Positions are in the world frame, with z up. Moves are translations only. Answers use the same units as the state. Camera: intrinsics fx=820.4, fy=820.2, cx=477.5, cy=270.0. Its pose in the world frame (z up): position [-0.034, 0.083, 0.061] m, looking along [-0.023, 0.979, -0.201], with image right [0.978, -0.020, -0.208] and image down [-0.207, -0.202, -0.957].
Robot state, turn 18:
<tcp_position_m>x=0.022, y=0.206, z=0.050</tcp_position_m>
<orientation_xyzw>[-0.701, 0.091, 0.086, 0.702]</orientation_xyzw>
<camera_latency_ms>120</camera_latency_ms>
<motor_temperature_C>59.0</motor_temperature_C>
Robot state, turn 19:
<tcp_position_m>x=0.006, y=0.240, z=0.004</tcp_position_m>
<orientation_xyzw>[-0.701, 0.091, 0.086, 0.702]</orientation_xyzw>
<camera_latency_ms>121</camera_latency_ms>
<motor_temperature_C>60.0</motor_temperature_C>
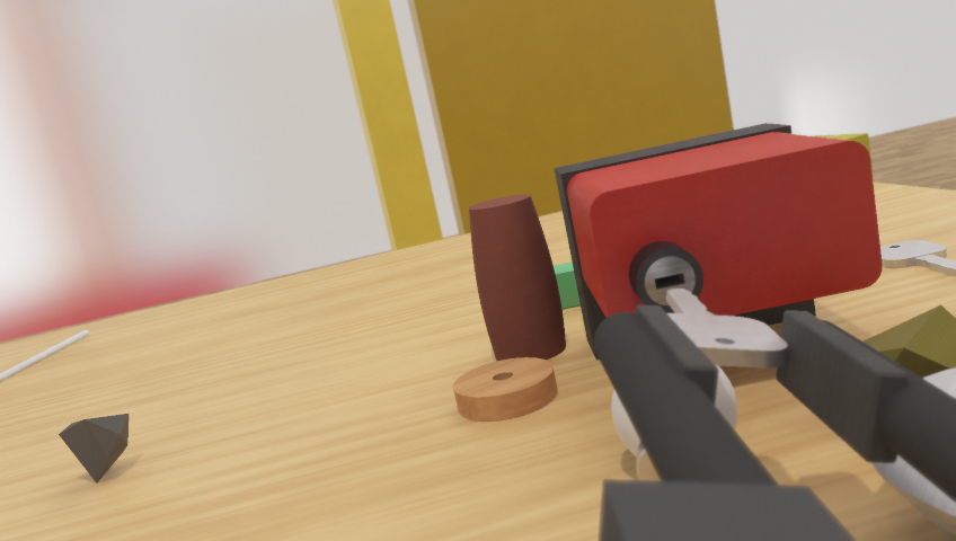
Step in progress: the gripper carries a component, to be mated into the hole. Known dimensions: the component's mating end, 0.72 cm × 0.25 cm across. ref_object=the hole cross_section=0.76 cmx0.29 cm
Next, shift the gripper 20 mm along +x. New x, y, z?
x=0.026, y=0.240, z=0.004
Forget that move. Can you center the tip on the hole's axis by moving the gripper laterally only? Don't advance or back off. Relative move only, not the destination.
x=0.000, y=0.000, z=0.001
